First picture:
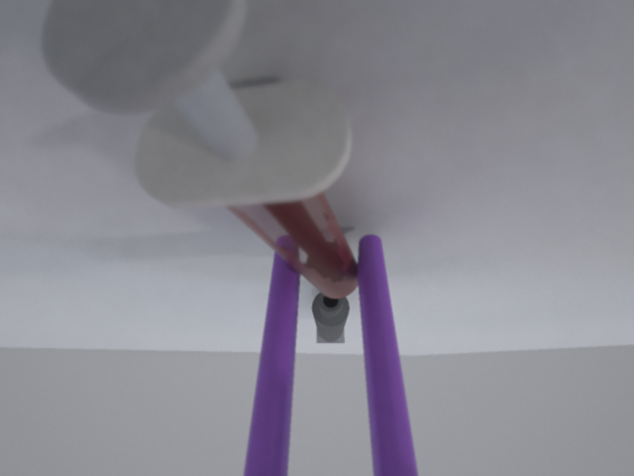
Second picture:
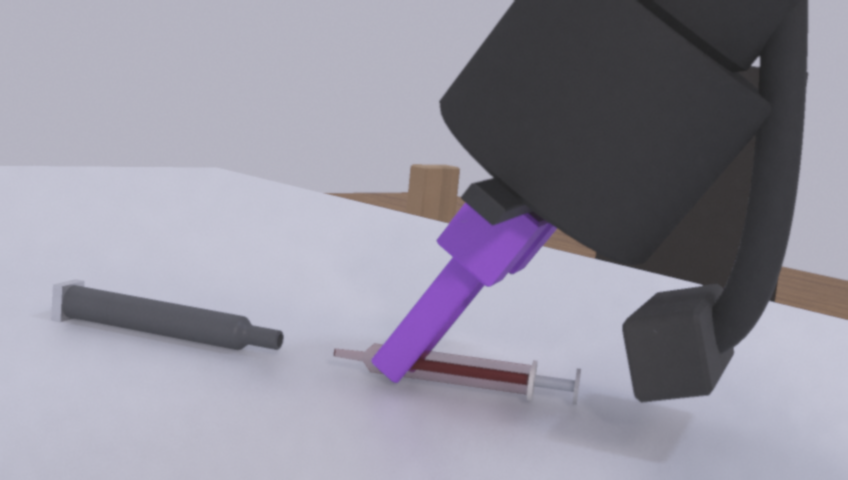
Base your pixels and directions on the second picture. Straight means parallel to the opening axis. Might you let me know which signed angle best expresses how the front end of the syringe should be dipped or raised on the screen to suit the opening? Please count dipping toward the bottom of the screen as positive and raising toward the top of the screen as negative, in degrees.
-2.7°
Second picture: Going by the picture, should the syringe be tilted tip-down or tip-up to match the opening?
tip-up
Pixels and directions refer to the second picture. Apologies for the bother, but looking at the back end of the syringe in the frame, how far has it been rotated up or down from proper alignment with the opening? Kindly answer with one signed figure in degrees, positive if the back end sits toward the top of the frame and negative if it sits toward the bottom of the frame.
+2.7°
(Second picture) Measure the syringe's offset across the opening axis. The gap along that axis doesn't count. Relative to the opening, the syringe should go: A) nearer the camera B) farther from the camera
B
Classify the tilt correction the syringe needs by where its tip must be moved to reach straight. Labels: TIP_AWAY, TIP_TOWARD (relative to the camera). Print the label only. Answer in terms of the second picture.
TIP_AWAY
